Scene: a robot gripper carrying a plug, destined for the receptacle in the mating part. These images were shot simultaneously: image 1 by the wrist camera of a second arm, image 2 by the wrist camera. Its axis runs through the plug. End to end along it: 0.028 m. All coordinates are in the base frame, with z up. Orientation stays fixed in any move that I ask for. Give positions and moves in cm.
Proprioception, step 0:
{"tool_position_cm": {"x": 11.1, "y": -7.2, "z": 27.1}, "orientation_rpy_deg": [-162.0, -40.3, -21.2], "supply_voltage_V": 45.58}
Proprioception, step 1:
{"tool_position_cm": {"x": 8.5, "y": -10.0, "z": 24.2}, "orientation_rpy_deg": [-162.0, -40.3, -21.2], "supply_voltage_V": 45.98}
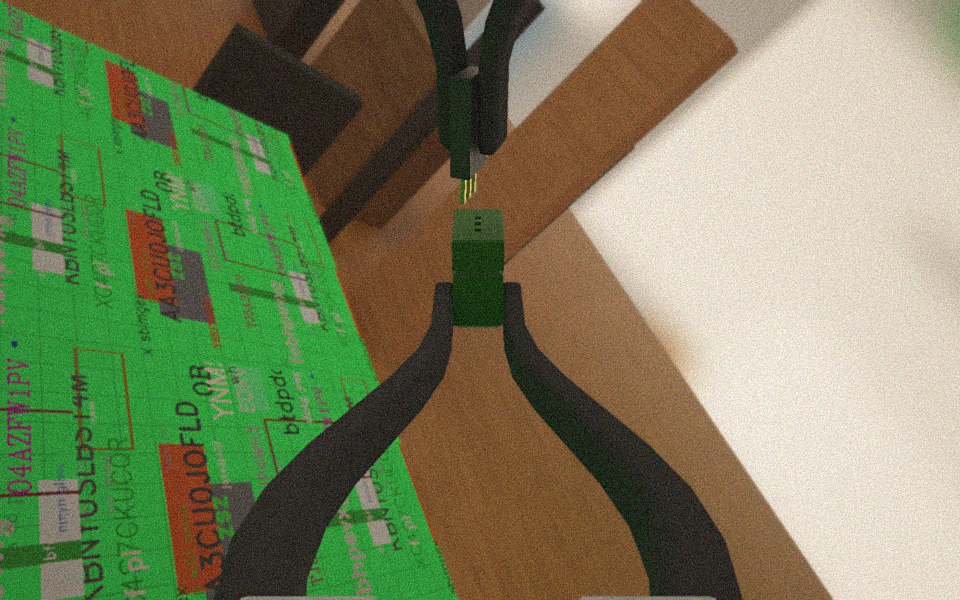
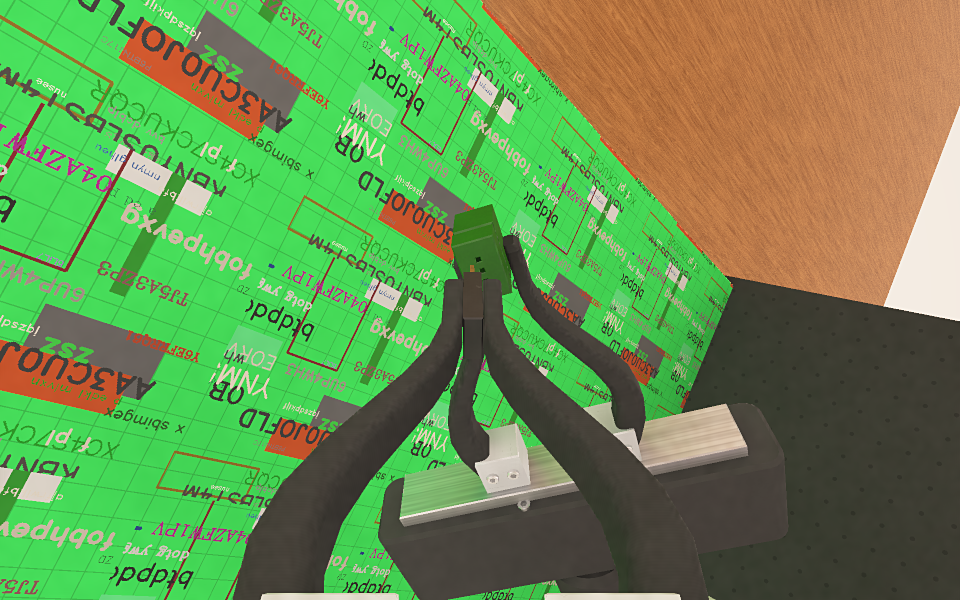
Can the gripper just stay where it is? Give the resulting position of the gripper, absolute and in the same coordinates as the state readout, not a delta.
{"x": 8.5, "y": -10.0, "z": 24.2}

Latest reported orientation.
[-162.0, -40.3, -21.2]
